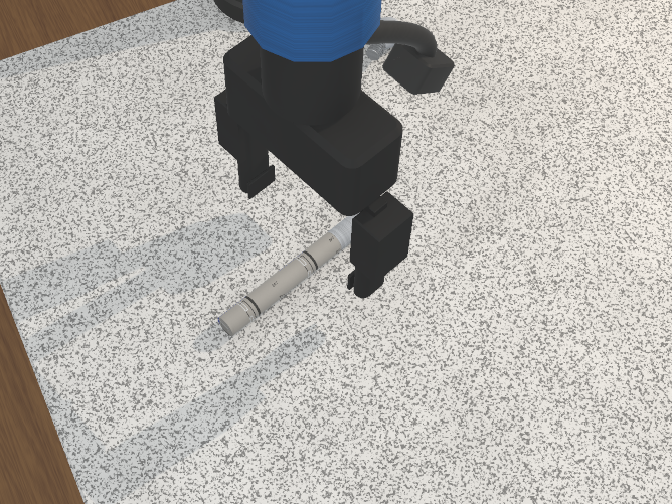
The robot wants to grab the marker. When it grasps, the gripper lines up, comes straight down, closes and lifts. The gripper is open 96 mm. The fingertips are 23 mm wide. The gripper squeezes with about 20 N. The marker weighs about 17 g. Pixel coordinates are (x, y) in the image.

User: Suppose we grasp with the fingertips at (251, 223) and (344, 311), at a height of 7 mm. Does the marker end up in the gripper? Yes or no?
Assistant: Yes
